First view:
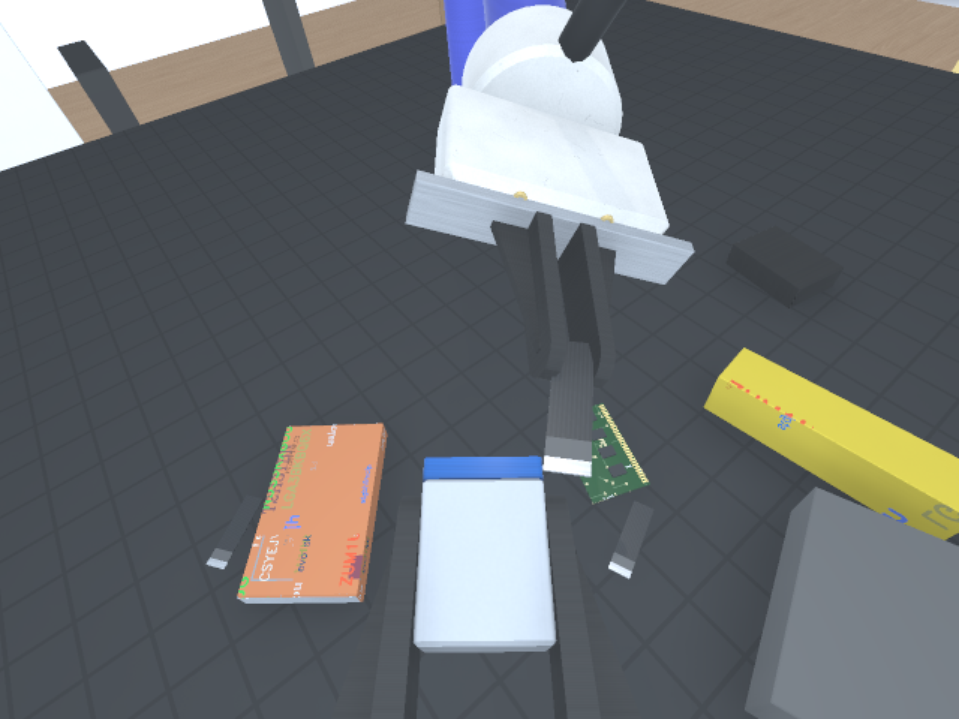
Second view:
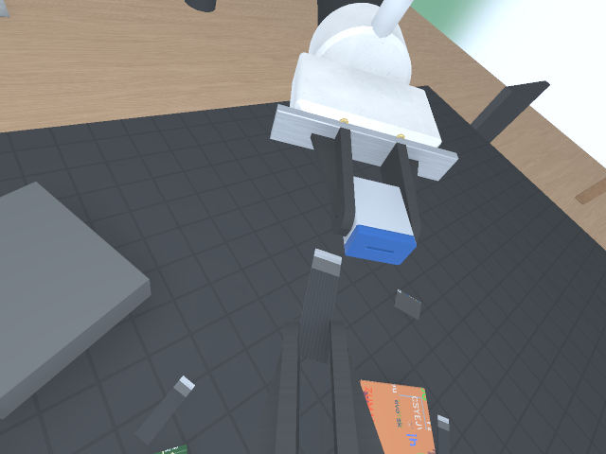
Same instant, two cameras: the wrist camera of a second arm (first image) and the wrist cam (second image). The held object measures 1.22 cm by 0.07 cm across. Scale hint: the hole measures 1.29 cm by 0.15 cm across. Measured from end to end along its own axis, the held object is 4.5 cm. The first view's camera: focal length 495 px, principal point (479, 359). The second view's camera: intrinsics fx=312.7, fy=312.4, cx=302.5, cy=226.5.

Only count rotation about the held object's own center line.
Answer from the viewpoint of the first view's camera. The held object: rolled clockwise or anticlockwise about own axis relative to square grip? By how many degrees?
anticlockwise, 19°
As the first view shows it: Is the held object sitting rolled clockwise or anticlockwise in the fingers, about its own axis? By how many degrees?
anticlockwise, 19°
